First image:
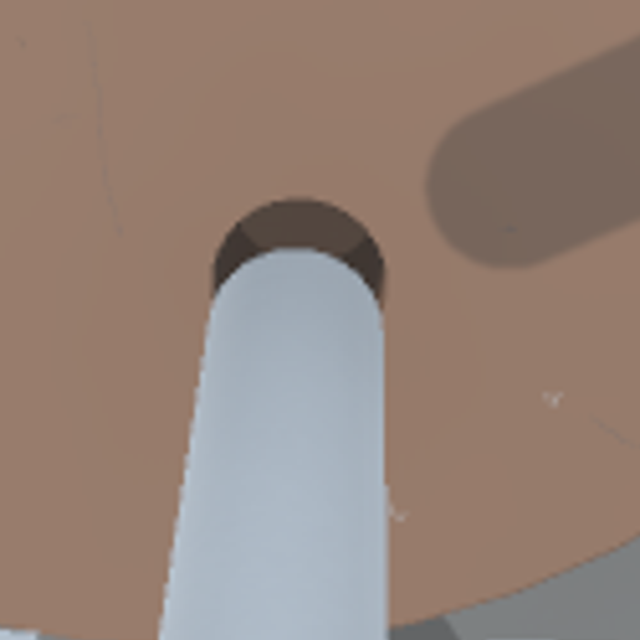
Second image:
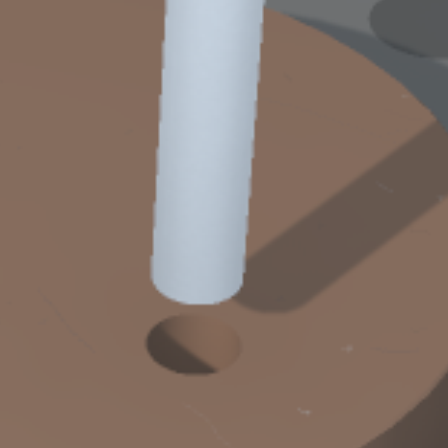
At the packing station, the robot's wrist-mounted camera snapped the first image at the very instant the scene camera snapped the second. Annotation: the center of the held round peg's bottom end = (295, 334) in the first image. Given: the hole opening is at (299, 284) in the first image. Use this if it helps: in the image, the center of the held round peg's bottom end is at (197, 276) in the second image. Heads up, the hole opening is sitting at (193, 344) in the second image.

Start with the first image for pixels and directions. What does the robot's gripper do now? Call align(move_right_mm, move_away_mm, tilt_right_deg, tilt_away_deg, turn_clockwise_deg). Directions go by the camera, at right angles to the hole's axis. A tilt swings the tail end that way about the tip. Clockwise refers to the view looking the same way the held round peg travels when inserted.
align(0.0, 0.2, 0, 0, 0)
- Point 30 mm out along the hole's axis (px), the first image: (284, 494)
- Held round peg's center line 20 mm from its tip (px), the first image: (285, 478)
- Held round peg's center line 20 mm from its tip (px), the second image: (207, 114)
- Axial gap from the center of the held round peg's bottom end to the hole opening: 9 mm
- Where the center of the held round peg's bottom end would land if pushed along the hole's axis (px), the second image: (192, 343)
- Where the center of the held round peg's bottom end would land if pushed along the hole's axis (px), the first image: (299, 281)
